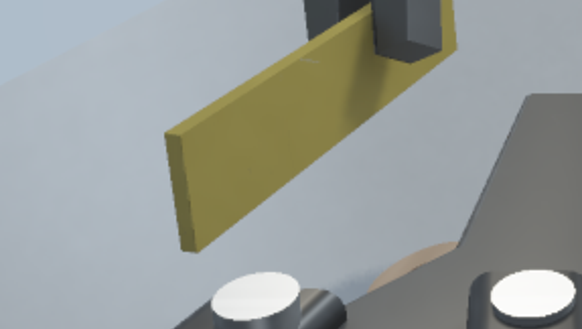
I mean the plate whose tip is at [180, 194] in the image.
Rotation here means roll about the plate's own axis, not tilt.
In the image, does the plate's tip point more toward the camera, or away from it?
Toward
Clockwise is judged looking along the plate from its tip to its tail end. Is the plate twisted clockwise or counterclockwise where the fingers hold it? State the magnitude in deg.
24° clockwise
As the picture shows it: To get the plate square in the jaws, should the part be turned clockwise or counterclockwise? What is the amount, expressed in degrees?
24° counterclockwise
